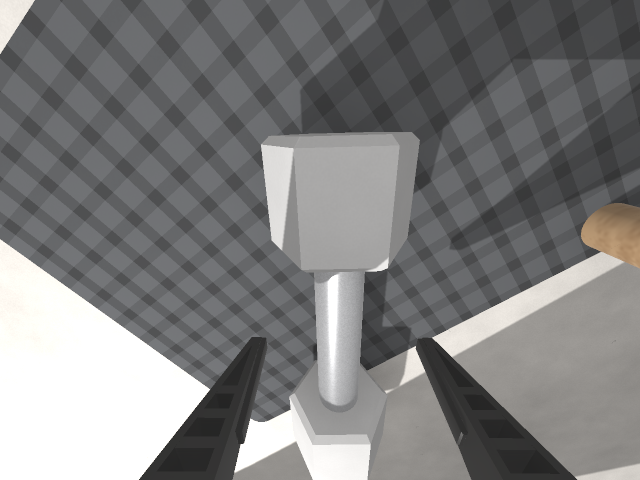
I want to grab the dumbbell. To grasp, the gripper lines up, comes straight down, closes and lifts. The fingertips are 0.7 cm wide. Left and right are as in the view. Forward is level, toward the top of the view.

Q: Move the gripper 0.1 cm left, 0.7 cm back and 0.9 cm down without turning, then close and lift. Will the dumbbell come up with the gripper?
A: No.
